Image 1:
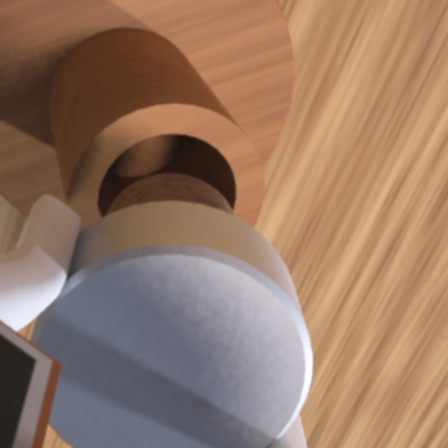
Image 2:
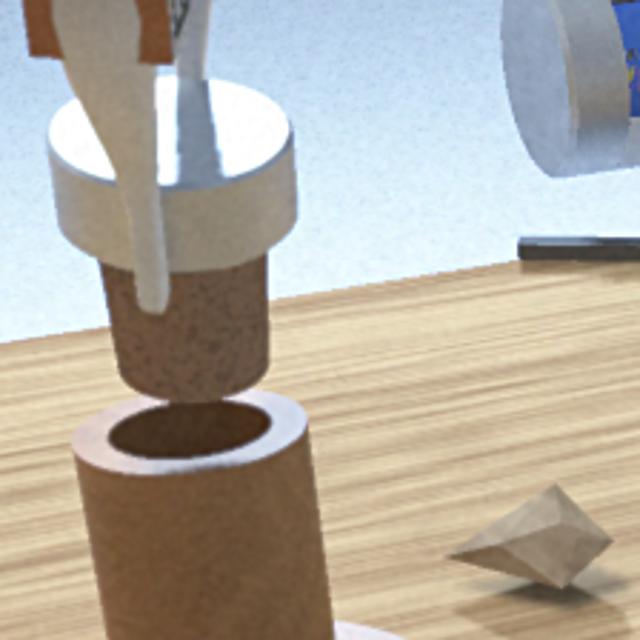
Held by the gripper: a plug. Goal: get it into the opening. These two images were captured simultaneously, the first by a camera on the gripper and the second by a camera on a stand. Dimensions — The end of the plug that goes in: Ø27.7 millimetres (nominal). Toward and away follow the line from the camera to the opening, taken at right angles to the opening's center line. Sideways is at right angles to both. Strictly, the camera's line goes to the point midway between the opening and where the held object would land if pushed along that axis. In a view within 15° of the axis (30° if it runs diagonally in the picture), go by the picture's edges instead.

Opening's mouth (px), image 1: [168, 200]
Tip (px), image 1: [170, 237]
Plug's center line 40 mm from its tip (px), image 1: [169, 359]
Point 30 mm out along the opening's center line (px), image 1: [202, 279]
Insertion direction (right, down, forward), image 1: [-0.20, -0.48, 0.85]
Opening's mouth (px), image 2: [190, 429]
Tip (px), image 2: [194, 363]
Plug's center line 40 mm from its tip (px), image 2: [172, 151]
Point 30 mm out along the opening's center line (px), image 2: [164, 263]
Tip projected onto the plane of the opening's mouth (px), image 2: [204, 429]
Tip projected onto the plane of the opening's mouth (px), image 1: [158, 208]

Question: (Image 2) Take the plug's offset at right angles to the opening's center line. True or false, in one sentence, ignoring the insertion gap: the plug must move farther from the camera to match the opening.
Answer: True, it must move farther from the camera.

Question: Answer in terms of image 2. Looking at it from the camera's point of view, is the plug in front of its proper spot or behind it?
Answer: front

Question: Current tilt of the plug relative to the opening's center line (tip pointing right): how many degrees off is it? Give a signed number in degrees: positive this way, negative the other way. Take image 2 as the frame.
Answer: -2

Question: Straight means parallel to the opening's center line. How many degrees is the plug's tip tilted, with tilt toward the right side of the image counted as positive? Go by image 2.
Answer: -2°

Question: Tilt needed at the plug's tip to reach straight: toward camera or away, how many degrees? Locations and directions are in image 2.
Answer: Toward, 12°
